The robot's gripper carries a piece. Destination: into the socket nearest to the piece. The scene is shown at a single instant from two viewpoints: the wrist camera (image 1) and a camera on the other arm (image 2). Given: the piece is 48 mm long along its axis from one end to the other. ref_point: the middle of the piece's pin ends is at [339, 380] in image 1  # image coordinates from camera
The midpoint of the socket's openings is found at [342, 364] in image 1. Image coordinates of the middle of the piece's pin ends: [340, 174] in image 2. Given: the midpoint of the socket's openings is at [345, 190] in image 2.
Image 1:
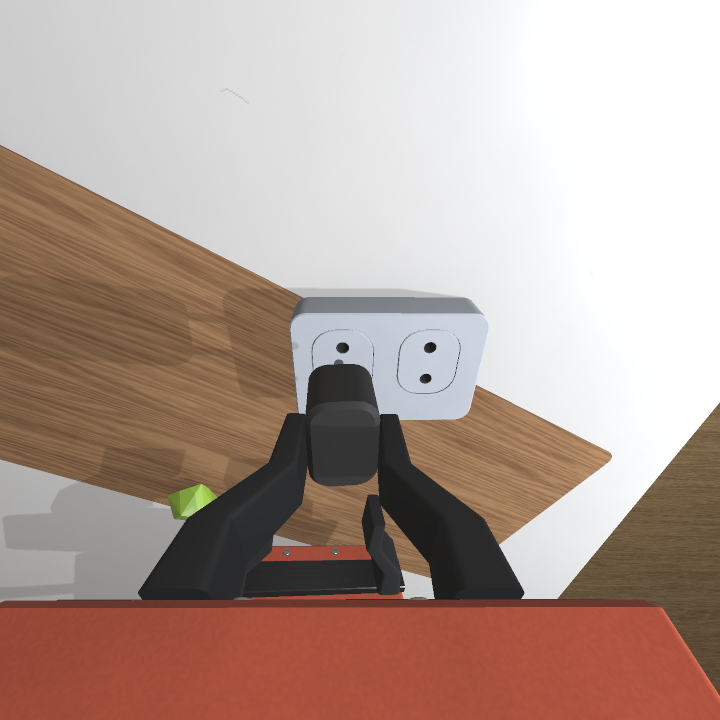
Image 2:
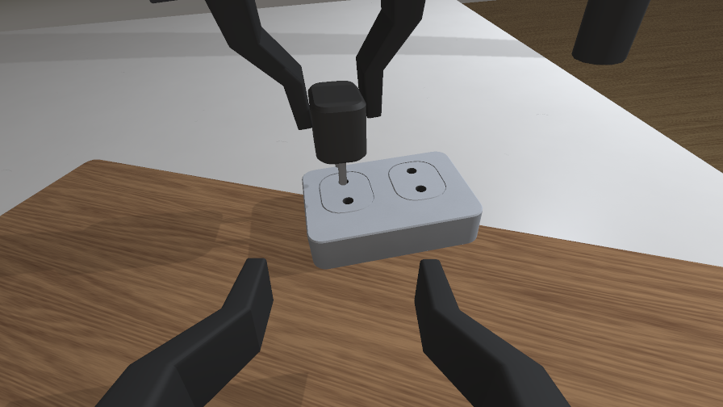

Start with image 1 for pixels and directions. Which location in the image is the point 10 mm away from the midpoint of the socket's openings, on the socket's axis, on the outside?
[342, 375]

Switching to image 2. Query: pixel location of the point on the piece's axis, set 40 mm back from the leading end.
[336, 108]

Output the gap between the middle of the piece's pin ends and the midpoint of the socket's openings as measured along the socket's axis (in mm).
13.0 mm

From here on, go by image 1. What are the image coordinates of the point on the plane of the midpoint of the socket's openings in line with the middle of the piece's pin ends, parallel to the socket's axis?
[339, 365]

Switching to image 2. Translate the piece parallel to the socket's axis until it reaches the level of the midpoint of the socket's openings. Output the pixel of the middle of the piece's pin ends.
[343, 192]

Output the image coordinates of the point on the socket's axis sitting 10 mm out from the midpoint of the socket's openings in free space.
[344, 177]

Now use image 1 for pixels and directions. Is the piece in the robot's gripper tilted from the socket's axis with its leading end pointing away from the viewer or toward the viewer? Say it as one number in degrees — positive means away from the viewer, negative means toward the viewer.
+3.1

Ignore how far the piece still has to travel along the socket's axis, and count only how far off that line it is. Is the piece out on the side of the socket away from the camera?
Yes

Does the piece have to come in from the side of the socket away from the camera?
Yes

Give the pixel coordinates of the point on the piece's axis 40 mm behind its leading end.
[342, 435]

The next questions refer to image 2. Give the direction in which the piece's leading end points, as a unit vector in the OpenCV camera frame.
[0.02, 0.80, 0.60]

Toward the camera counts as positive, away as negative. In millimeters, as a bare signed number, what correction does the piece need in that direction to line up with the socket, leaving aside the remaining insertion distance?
-1.0

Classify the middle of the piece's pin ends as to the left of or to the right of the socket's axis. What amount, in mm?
Left, 1.7 mm

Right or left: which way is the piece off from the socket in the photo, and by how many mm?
Left, 1.7 mm
